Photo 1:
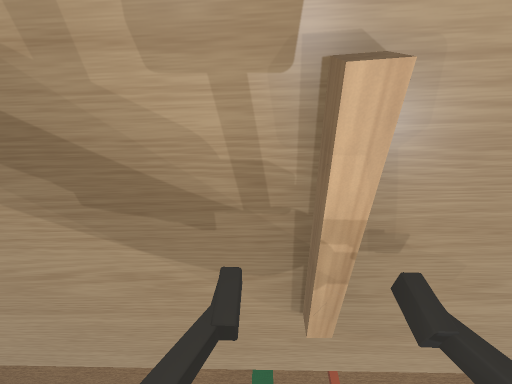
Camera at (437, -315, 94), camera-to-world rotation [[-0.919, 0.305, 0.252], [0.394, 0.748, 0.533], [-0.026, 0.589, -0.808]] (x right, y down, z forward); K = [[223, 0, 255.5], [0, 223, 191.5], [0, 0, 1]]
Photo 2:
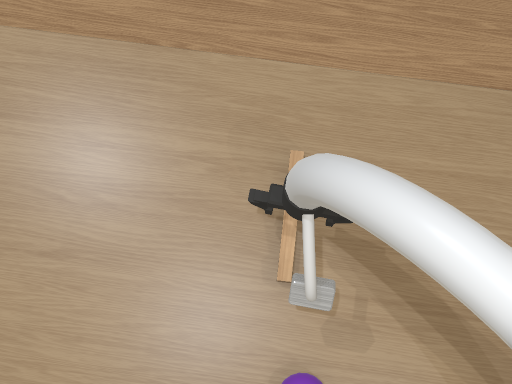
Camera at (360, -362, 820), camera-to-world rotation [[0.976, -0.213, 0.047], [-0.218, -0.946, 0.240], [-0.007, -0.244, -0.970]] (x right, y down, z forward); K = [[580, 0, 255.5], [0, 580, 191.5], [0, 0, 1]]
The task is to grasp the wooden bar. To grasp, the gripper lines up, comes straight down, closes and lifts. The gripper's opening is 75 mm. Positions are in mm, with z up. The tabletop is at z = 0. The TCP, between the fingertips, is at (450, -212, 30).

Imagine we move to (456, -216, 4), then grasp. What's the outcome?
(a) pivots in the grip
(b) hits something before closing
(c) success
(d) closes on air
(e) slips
c
